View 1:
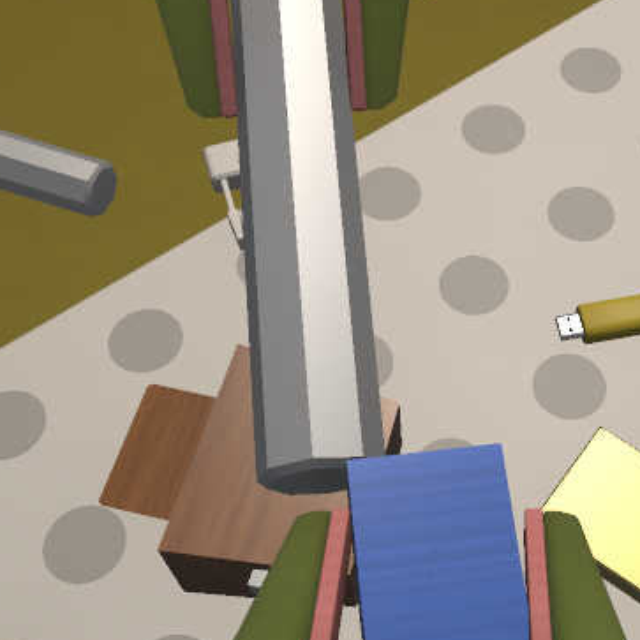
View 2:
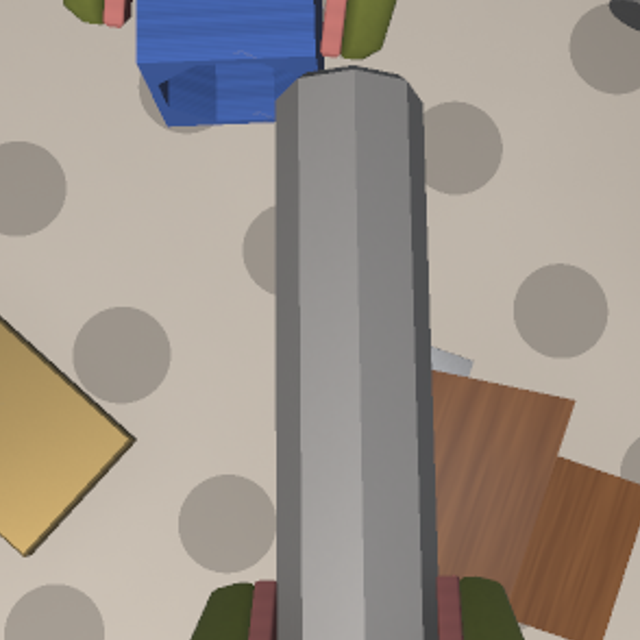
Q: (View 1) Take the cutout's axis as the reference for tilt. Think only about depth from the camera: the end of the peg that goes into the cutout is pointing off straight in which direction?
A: Away from the camera
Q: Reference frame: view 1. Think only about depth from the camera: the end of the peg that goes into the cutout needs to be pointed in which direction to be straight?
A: Toward the camera
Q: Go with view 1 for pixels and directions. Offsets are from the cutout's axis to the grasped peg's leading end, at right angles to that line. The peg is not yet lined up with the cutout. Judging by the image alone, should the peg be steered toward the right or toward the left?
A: Toward the right
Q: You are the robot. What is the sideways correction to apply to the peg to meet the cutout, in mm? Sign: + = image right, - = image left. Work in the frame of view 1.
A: +14 mm
